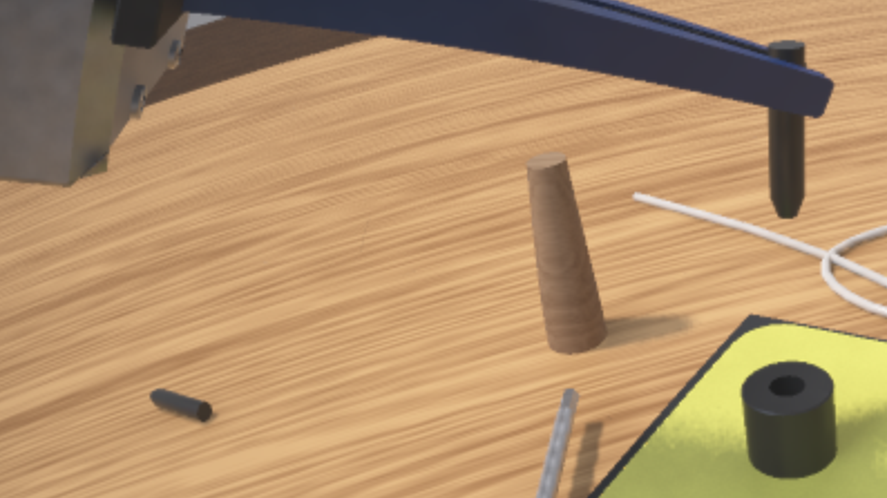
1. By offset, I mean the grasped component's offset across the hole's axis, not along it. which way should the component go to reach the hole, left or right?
left

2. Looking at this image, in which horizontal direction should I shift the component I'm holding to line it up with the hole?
To the left.

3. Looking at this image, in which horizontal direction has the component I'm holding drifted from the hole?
To the right.

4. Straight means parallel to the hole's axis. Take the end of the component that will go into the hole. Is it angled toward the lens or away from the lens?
Toward the lens

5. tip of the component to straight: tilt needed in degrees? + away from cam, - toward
+3°

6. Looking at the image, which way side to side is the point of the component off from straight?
Left

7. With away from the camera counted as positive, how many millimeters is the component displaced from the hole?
10 mm
